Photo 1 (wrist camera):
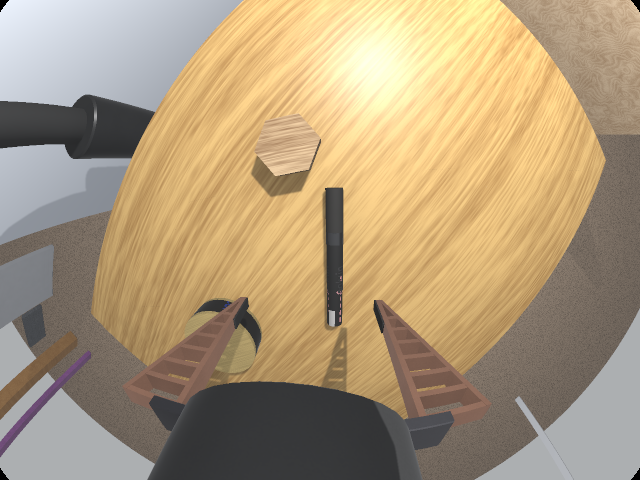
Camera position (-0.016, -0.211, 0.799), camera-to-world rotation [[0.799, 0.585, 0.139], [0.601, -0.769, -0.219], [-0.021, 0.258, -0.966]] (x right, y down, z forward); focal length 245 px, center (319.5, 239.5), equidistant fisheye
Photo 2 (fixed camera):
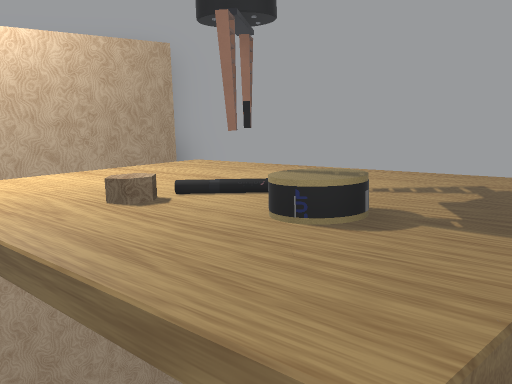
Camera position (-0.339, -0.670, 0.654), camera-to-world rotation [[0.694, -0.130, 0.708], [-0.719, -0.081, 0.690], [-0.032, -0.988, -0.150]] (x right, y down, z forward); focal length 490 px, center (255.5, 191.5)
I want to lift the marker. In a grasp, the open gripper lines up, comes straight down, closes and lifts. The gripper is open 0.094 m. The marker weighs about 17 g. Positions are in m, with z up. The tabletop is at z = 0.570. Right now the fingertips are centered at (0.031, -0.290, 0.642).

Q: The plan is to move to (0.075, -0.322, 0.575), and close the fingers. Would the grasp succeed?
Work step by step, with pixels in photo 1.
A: Open fingertips: (286, 314) and (372, 315)
Their height above the table: 0.005 m
Way in: clear.
The fingers overlap it by 0.012 m from their tips.
Width at the pads: 0.015 m
Once gripped, the pads press on it head-on.
Weight: about 17 g
Center of mass: (334, 261), 0.064 m horizontally from the middle of where it's gripped
The pads can hold that.
Answer: Yes

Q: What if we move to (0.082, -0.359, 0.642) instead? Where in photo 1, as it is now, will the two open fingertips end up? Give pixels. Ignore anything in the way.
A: (261, 379) and (362, 382)

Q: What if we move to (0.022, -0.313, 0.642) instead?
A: (226, 313) and (344, 319)

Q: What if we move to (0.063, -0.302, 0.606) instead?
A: (282, 311) and (383, 311)

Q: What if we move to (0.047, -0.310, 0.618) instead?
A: (260, 313) and (367, 315)

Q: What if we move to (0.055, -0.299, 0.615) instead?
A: (274, 309) and (381, 310)

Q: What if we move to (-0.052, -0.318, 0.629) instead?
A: (163, 259) and (263, 263)

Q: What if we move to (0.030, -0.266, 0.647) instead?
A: (261, 282) and (395, 283)

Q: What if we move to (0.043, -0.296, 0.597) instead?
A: (269, 290) and (370, 291)
